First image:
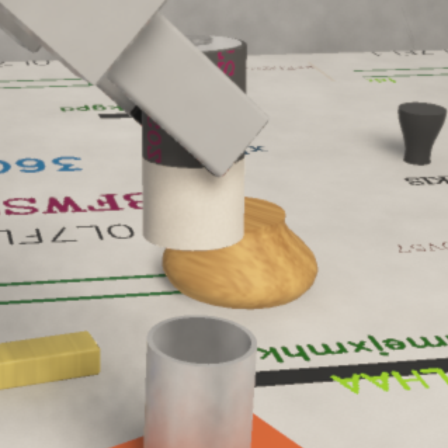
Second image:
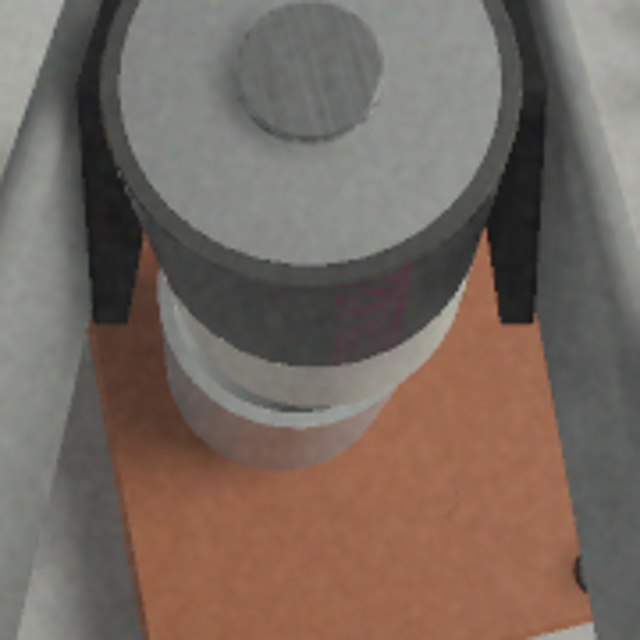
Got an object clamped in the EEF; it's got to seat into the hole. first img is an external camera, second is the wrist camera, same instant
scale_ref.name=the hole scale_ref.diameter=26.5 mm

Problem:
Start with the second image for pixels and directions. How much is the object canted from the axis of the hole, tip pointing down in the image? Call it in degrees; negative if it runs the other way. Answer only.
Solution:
0
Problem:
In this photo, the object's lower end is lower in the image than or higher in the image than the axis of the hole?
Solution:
Lower
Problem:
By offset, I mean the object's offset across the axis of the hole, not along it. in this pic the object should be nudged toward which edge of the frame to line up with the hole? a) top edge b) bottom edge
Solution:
a
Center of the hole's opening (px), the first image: (201, 339)
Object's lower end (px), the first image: (192, 235)
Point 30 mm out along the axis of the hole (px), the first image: (206, 236)
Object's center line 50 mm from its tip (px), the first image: (194, 42)
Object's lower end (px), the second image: (318, 258)
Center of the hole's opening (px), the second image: (296, 285)
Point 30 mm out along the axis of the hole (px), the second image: (313, 215)
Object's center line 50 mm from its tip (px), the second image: (310, 75)
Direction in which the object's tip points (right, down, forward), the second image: [0.00, 0.40, 0.92]
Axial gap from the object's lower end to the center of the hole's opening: 3.1 cm
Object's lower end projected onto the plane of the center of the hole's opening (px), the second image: (299, 324)
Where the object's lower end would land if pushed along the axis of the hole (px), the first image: (188, 342)
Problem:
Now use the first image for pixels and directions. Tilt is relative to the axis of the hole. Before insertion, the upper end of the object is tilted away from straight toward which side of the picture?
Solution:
Left
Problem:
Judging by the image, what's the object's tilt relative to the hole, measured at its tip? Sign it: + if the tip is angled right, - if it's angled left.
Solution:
2°
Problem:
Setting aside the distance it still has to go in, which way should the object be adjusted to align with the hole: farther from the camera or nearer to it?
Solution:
Farther
